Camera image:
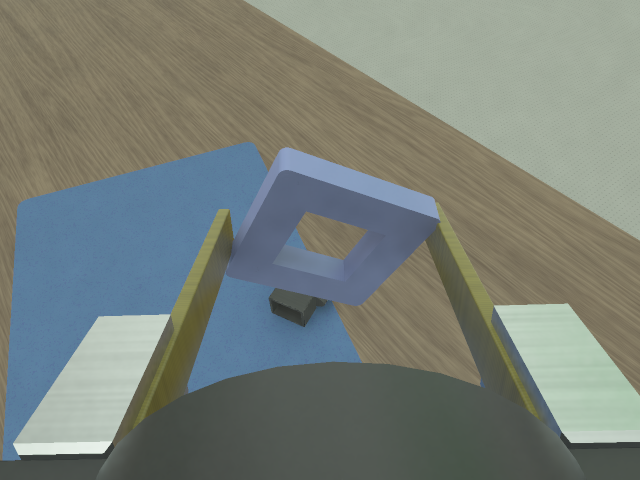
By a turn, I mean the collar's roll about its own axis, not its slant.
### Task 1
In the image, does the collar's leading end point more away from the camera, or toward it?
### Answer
away

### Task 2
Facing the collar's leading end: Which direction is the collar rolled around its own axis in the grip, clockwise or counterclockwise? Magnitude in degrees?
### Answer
counterclockwise, 27°

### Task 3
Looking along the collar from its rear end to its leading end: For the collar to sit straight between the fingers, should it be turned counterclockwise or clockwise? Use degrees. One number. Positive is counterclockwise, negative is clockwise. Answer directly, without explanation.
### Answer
+27
